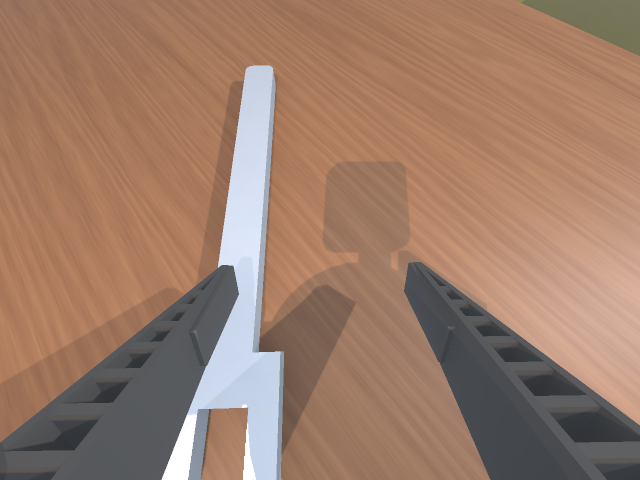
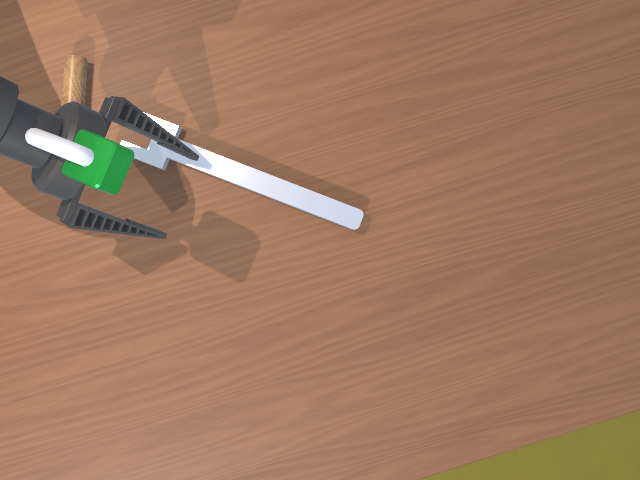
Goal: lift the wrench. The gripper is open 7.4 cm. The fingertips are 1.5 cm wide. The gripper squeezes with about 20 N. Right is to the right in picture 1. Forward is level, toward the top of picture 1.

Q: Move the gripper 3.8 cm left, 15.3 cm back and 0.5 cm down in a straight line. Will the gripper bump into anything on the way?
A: Yes
